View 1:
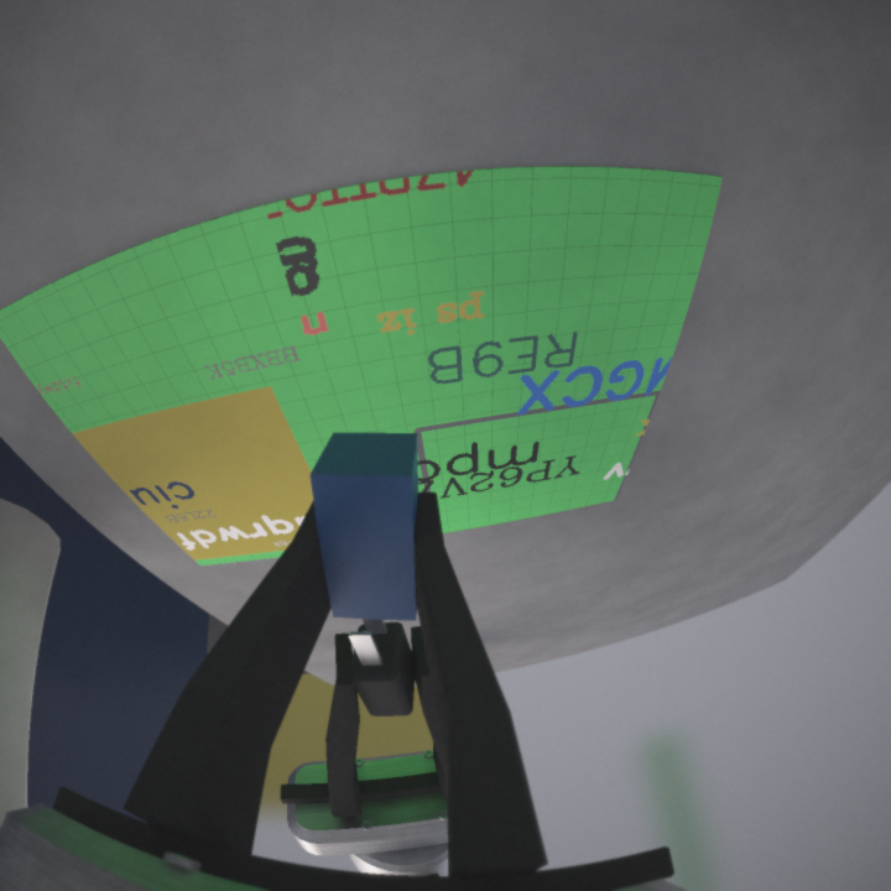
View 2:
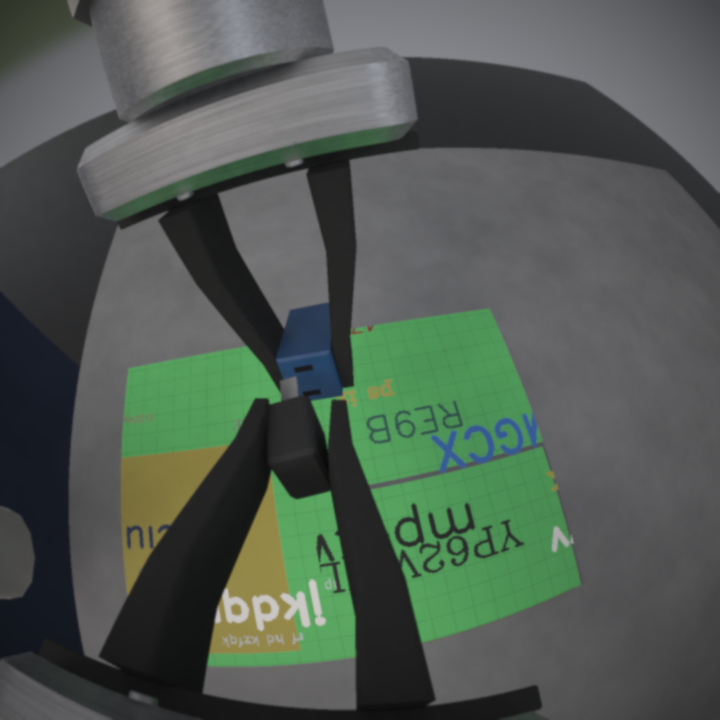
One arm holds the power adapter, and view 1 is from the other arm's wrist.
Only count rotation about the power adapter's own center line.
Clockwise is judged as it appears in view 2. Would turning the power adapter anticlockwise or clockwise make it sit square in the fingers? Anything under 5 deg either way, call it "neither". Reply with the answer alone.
Clockwise
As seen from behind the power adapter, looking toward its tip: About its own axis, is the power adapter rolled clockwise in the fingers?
No
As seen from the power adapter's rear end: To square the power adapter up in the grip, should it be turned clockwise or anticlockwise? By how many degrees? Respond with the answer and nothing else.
Clockwise, 13 deg
